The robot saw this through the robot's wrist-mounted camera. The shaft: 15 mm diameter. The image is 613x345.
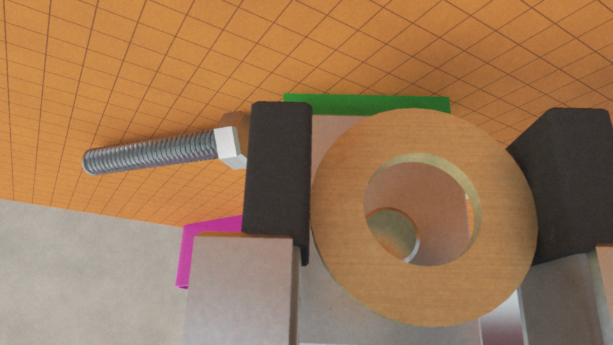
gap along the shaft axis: 27.2 mm
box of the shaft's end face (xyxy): [363, 210, 416, 262]
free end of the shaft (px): (389, 235)
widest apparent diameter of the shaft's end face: 55 px
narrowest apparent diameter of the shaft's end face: 51 px
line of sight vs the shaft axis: 17 deg
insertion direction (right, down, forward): [0.00, 0.37, 0.93]
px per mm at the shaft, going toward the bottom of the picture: 4.1
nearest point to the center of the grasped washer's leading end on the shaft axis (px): (416, 200)
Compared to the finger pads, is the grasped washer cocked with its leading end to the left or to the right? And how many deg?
0 deg
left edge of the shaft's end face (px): (362, 235)
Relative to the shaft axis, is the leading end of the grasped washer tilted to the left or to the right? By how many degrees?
0 deg
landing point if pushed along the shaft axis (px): (389, 245)
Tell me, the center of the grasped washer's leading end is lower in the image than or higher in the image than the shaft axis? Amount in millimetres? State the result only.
2.4 mm lower
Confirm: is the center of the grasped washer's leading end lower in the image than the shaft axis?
yes
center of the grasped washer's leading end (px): (416, 213)
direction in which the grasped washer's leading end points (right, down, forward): [0.00, 0.37, 0.93]
